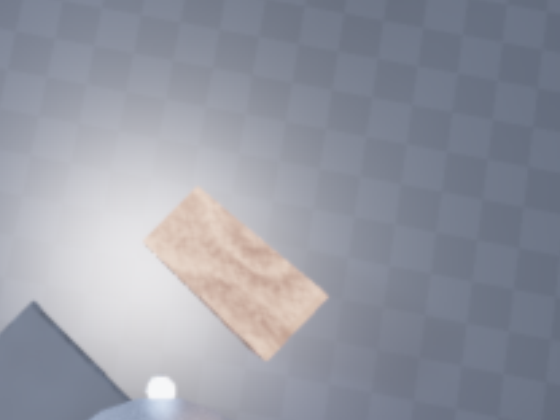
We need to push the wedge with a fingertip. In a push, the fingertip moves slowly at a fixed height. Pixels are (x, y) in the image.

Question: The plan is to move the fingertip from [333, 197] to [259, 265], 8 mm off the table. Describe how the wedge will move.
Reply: It slides along with almost no turn.
